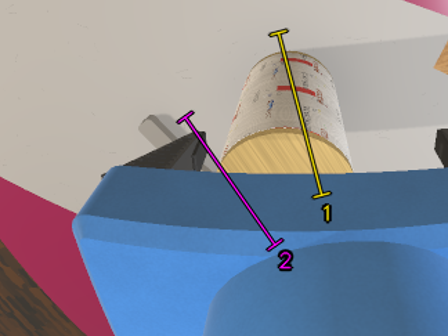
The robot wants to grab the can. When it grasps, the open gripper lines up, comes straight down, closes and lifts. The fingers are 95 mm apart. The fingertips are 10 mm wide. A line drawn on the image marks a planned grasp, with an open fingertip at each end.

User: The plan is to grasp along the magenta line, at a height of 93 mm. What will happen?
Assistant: It slips out as the fingers close.
